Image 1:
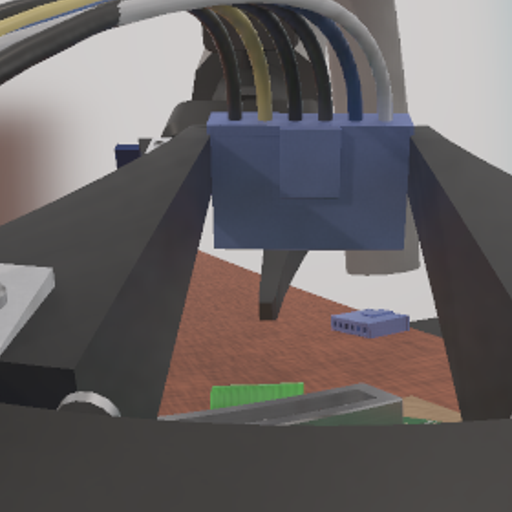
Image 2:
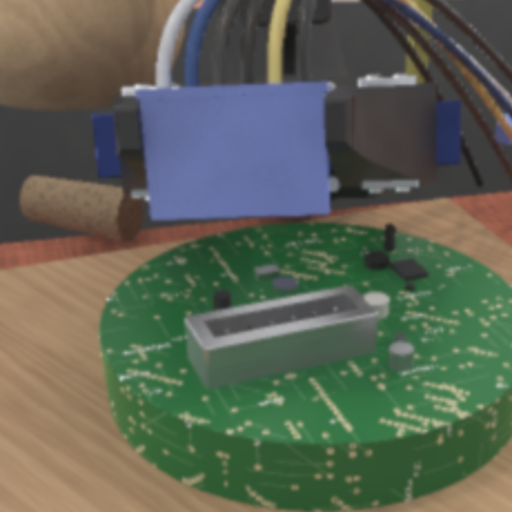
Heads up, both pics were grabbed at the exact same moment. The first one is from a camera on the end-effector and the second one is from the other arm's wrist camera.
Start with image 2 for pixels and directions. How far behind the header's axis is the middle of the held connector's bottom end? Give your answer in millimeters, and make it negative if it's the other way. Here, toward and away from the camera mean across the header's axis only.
-13.0
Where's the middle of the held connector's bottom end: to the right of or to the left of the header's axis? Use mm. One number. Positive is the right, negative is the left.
-9.0
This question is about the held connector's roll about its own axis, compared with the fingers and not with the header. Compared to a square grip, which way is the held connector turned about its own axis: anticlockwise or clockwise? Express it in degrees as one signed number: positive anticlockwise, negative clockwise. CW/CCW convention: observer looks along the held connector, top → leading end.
0
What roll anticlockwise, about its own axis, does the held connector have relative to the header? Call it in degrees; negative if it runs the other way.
-26
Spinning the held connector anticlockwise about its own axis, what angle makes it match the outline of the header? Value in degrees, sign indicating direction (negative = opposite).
26
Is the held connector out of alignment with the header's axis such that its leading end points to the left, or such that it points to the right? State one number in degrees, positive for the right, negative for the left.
2
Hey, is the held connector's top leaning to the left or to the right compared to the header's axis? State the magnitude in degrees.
left, 2 deg
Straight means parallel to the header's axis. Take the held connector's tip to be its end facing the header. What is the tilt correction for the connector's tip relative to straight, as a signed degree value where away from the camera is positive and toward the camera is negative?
+21°
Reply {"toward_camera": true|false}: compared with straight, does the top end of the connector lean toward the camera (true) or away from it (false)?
{"toward_camera": false}
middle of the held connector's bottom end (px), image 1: (308, 242)
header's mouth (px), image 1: (278, 410)
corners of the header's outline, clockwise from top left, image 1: (175, 419), (356, 388), (377, 397), (188, 432)
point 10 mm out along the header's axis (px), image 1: (275, 362)
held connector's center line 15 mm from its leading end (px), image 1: (309, 176)
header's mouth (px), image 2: (282, 314)
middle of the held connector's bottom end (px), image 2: (242, 216)
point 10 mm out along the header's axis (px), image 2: (282, 279)
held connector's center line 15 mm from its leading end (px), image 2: (237, 146)
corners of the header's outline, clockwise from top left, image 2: (203, 321), (345, 293), (359, 308), (214, 338)
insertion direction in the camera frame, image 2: [-0.03, 0.79, 0.62]
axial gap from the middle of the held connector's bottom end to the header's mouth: 32.5 mm
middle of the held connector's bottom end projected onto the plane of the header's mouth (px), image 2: (247, 341)
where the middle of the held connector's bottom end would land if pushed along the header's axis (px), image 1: (317, 390)
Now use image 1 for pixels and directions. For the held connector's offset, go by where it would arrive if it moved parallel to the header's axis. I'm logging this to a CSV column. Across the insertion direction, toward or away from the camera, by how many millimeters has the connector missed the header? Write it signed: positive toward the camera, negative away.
-13.5
